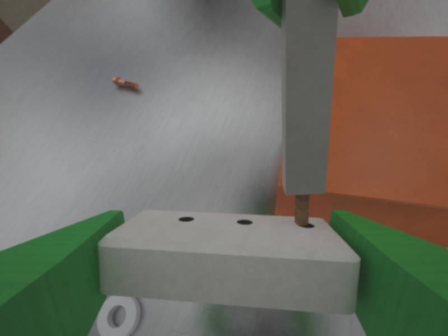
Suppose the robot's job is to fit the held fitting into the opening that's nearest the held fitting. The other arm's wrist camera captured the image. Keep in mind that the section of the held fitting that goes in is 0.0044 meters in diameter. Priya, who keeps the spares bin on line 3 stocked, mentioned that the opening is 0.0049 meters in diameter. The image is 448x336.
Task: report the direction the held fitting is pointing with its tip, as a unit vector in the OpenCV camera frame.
[0.09, 0.92, 0.37]

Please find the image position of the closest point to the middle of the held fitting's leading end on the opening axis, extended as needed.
(306, 223)

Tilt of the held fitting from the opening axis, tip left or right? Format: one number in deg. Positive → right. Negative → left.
+1.3

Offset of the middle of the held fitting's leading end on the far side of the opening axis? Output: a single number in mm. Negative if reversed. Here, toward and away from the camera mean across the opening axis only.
+0.5

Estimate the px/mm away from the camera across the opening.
1.0

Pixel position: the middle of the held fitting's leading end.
(301, 222)

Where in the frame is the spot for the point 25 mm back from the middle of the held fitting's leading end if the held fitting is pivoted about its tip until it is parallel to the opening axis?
(306, 146)

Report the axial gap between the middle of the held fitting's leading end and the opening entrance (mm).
0.7 mm

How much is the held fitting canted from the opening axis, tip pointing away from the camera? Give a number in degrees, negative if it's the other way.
+15.7

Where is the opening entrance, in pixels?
(305, 225)

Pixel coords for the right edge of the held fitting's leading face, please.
(308, 222)

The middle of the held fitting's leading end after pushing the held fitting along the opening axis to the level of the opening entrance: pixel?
(301, 224)
